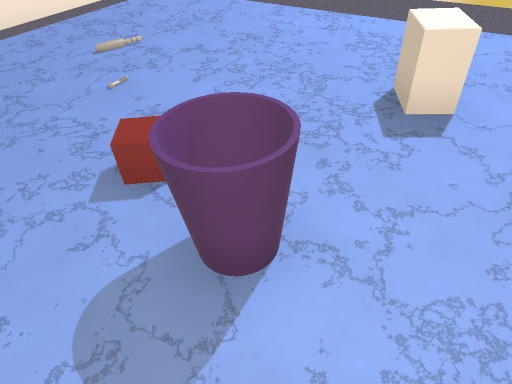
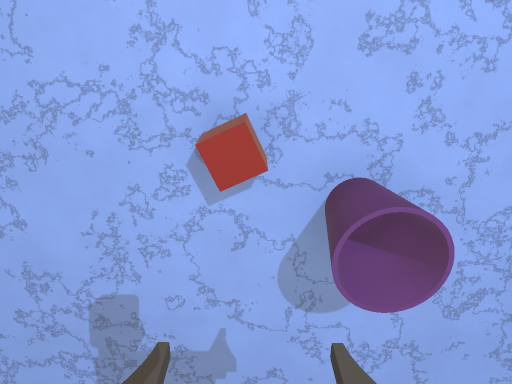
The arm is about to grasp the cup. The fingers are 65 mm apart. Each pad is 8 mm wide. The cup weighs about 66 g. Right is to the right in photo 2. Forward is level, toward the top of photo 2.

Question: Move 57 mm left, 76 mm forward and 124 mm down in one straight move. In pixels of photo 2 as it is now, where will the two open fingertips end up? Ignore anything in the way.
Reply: (111, 111) and (212, 112)

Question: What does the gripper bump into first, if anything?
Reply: Nothing

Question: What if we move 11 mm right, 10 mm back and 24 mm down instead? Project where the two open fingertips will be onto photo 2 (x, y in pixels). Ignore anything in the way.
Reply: (206, 327) and (343, 328)

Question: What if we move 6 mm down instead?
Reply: (173, 337) and (328, 338)

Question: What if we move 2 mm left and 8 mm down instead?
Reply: (170, 334) and (323, 335)

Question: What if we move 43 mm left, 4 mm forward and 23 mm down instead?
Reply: (84, 305) and (227, 306)

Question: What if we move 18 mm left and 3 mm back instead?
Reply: (127, 355) and (287, 356)

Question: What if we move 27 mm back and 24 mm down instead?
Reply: (184, 355) and (317, 355)
